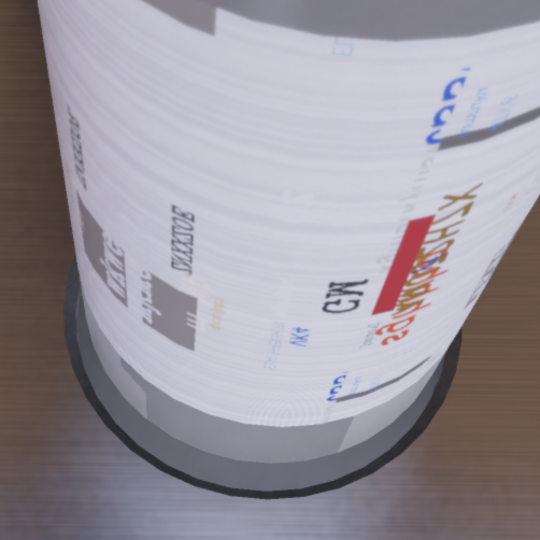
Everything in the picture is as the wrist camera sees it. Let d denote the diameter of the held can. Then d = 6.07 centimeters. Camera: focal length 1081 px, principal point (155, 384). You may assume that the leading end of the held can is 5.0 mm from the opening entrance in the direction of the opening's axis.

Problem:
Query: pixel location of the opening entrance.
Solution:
(262, 307)
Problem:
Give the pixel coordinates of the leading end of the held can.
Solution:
(265, 295)
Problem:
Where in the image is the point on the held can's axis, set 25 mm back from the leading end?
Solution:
(279, 217)
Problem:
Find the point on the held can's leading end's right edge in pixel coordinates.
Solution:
(432, 327)
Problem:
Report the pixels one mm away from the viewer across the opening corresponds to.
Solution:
5.2
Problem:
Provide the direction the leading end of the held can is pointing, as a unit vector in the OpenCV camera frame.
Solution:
[0.01, 0.38, 0.92]
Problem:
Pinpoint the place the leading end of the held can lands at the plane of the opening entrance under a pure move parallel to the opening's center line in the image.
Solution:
(262, 308)
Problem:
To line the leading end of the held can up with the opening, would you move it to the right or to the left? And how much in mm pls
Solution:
0.1 mm left
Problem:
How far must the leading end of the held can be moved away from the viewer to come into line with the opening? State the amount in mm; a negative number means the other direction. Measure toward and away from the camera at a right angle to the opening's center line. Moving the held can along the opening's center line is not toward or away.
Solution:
+0.2
